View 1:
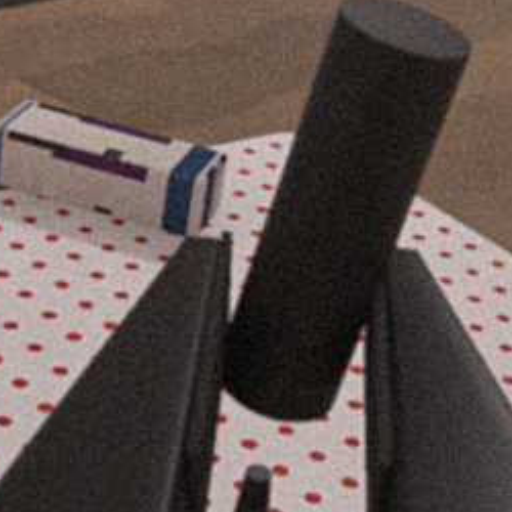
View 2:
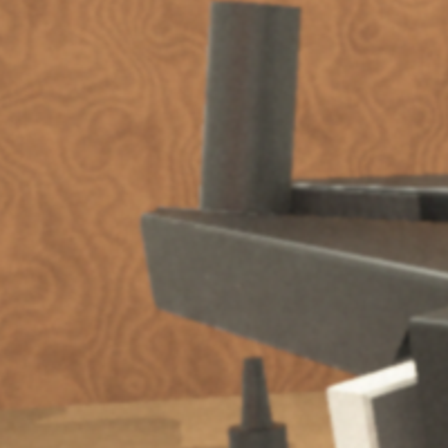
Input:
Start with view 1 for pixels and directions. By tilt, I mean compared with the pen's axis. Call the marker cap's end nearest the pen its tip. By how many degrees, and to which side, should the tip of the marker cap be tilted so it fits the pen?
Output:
8° to the right

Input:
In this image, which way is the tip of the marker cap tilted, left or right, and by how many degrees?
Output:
Left, 8 degrees

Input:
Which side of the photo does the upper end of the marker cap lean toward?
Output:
The right.

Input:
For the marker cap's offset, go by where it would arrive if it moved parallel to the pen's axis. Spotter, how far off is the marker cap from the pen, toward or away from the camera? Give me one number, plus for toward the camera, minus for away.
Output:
-2 mm

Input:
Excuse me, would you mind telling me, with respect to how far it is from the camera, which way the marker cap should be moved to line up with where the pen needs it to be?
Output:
Nearer the camera

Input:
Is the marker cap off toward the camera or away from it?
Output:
away
